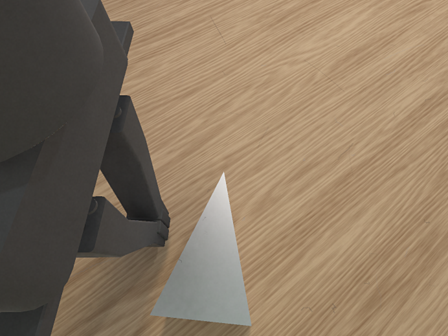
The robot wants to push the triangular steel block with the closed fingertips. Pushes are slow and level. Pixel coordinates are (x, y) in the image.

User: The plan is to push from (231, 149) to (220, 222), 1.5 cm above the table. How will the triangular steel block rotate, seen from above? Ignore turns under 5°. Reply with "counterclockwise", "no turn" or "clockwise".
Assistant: no turn
